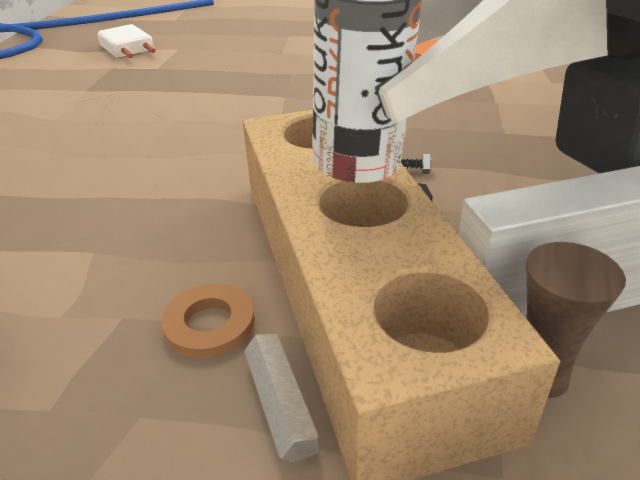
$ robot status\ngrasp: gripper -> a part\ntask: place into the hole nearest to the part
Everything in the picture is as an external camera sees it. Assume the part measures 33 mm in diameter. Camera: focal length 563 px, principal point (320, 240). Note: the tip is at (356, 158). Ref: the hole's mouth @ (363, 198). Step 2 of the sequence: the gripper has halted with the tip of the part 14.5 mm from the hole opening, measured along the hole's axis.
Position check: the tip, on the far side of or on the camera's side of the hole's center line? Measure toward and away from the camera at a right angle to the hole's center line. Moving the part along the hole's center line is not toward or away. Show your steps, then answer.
Tip at (356, 158), hole at (363, 198)
Gap along the axis ≈ 14.5 mm
Pushed straight in, it lands at (356, 191)
Its miss has a component of 7.2 px away from the camera
Scale that way ≈ 1.42 px/mm
Offset = 7.2 / 1.42 = 5.1 mm
=> far side
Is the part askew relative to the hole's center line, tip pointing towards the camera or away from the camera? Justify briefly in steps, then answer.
If it were straight, the part would be seen about 61° from end-on
It's seen about 58° from end-on
Its top leans 61 - 58 = 3° towards the camera, so its tip points away from the camera
=> away
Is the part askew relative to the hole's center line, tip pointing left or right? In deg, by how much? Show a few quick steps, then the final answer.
Tip at (356, 158)
50 mm back along its center line: (366, 22)
If it were straight, that would be at (358, 20)
The difference has a component of 8.2 px right
At about 3.16 px/mm, that's 8.2 / 3.16 = 2.6 mm
Its top leans asin(2.6 / 50) = 3° that way, so its tip points left
=> left, 3 degrees
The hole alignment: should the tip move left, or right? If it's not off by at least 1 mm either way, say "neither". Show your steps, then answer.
Tip at (356, 158), hole at (363, 198)
Gap along the axis ≈ 14.5 mm
Pushed straight in, it lands at (356, 191)
Its miss has a component of 7.3 px left
Scale that way ≈ 2.61 px/mm
Offset = 7.3 / 2.61 = 2.8 mm
=> right
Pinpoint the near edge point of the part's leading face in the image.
(355, 183)
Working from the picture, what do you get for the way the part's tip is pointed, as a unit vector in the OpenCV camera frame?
[-0.02, 0.77, 0.64]
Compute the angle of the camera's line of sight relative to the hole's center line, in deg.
57 degrees
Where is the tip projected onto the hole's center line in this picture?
(364, 165)
